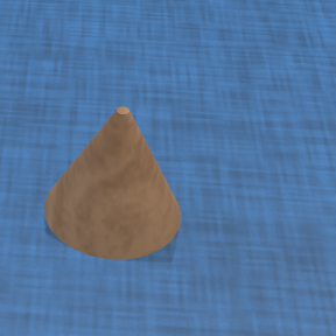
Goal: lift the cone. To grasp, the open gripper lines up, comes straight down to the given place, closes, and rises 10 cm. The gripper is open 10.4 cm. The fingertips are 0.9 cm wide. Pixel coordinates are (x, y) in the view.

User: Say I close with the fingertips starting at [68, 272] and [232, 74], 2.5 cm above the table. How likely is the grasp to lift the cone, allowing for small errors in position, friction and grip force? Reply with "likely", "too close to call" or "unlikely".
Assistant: unlikely
